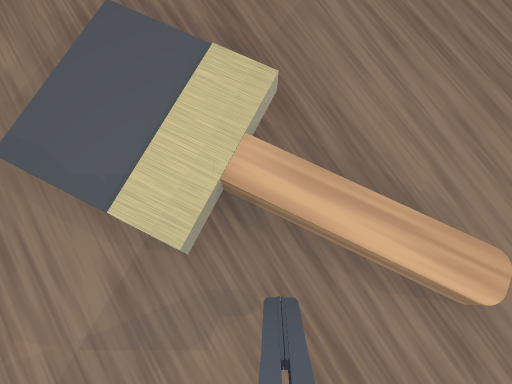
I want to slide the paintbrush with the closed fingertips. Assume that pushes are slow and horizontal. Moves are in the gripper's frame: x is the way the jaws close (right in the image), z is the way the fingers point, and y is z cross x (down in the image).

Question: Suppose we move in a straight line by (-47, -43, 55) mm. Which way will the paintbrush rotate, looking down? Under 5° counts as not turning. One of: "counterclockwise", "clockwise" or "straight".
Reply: clockwise

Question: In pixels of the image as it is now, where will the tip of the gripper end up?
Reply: (145, 99)

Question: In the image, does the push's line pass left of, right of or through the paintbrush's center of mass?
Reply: Left of it

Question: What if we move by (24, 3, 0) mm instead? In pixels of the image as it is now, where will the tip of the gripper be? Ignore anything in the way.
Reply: (356, 307)
